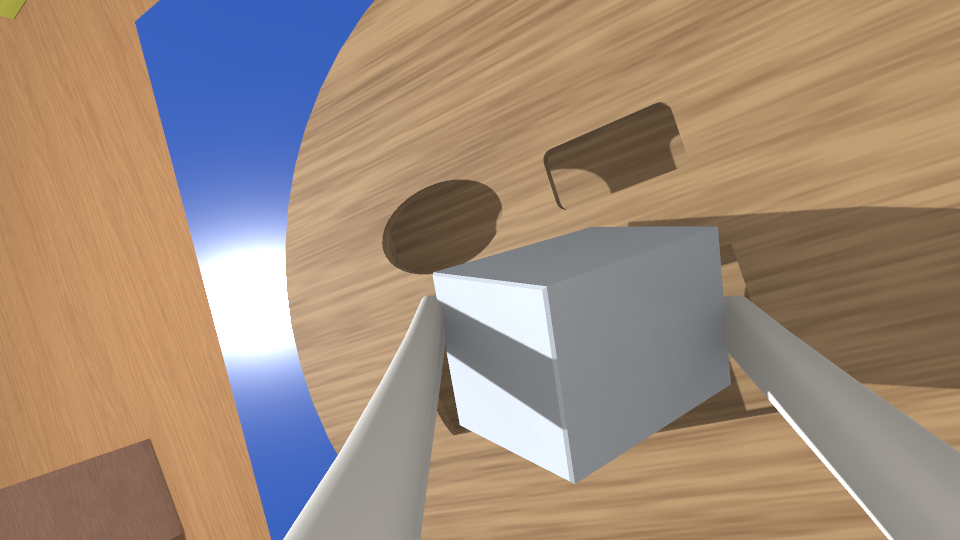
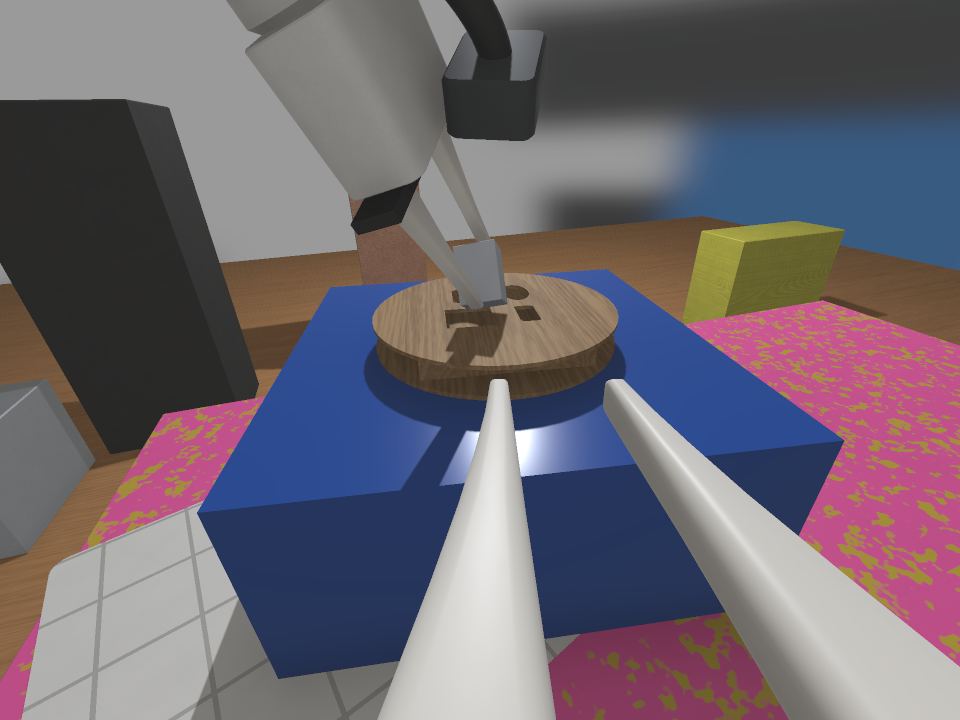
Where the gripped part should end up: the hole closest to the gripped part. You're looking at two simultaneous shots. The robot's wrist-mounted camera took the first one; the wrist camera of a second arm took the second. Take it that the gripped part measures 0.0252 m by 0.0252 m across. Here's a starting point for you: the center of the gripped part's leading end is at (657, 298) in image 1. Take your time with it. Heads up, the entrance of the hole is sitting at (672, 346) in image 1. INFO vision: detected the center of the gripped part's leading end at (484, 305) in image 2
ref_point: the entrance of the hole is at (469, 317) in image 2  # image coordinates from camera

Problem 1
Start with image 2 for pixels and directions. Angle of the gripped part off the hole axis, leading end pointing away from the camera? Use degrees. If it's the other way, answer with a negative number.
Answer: -29
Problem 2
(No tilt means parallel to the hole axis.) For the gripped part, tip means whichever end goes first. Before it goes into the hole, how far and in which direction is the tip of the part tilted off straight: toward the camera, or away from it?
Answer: 29° toward the camera
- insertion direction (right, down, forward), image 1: [0.45, -0.06, 0.89]
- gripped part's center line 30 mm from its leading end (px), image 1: (525, 355)
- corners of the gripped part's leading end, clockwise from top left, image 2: (460, 305), (501, 299), (506, 304), (470, 310)
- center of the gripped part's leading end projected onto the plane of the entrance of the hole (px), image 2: (485, 316)
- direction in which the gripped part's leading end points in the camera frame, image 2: [0.13, 0.99, -0.01]
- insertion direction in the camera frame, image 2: [0.03, 0.88, 0.47]
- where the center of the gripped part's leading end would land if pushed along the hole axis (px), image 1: (664, 293)
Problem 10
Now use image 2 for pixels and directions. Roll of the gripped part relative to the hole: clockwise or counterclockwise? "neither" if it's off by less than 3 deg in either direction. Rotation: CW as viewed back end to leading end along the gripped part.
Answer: clockwise
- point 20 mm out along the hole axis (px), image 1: (653, 370)
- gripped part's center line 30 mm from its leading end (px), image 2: (478, 256)
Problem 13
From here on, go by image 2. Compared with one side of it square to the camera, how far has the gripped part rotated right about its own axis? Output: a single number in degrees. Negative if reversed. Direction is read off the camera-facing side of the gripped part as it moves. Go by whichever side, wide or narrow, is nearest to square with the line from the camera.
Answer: -10
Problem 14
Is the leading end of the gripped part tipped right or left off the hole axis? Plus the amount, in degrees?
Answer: right, 5 deg
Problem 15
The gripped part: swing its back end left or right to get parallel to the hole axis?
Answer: right
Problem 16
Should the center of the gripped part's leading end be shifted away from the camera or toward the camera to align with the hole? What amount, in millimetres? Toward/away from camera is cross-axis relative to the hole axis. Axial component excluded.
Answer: away, 0.5 mm
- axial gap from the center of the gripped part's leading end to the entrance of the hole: 7.9 mm
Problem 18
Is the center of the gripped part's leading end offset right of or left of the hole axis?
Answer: right
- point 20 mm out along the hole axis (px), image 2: (468, 286)
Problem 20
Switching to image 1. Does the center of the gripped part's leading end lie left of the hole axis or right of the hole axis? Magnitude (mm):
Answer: left, 1.7 mm
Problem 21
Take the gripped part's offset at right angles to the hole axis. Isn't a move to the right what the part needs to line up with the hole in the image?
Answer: Yes
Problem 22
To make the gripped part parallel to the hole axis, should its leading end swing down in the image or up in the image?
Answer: down
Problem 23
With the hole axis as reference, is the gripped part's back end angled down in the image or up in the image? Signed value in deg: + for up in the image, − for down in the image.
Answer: -11
